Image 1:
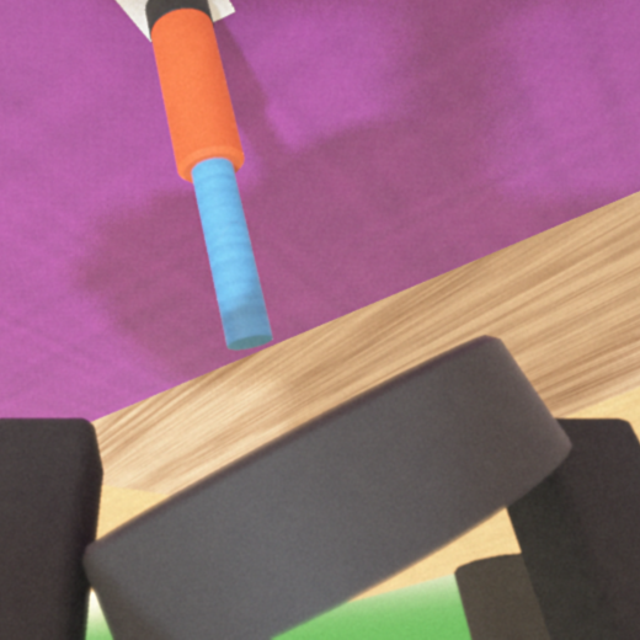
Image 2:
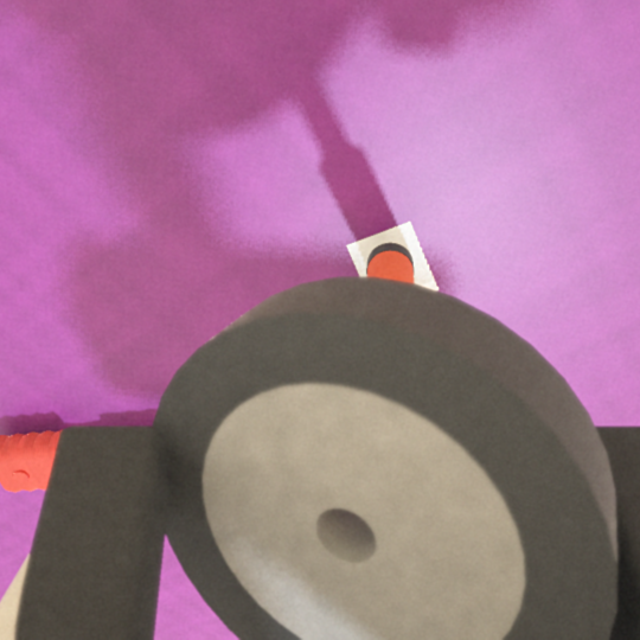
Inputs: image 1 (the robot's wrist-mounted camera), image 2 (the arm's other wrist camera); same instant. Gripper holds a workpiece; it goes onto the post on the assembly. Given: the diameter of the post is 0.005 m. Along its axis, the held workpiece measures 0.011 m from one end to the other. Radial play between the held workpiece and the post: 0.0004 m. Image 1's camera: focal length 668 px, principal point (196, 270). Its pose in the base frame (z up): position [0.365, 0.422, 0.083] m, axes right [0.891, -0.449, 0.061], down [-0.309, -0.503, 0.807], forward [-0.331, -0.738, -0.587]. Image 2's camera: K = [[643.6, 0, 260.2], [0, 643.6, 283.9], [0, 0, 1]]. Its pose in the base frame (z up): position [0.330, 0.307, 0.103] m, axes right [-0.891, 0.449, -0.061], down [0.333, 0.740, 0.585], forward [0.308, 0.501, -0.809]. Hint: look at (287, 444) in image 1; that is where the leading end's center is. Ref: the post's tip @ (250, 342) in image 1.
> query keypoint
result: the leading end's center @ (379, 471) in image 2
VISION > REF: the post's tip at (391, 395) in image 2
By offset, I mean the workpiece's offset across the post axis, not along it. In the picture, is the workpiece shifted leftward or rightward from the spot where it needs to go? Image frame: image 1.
It's shifted rightward.
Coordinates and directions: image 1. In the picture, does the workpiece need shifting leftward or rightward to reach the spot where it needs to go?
It needs shifting leftward.
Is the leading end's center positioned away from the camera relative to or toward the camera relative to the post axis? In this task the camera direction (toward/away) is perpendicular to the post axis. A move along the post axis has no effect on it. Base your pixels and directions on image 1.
toward
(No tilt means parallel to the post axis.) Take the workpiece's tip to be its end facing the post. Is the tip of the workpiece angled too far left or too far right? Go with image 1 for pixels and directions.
Too far left
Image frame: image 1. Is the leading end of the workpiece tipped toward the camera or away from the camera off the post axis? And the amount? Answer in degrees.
toward, 4 degrees
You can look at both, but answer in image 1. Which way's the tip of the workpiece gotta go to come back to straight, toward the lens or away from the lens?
Away
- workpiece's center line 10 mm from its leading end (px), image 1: (340, 543)
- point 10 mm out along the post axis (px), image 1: (270, 436)
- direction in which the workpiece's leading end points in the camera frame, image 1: [-0.45, -0.84, 0.31]
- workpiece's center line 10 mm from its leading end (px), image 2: (347, 531)
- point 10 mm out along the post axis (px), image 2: (392, 445)
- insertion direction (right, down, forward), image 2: [0.18, -0.37, 0.91]
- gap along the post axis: 11 mm
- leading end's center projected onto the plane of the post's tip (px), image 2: (380, 412)
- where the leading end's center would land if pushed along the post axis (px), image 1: (262, 333)
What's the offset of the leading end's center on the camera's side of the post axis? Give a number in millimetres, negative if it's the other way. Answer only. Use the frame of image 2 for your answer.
-2
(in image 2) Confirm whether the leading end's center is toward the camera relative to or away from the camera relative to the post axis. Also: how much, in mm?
away, 2 mm
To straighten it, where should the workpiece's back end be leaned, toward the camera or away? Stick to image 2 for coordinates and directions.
It should be leaned away from the camera.
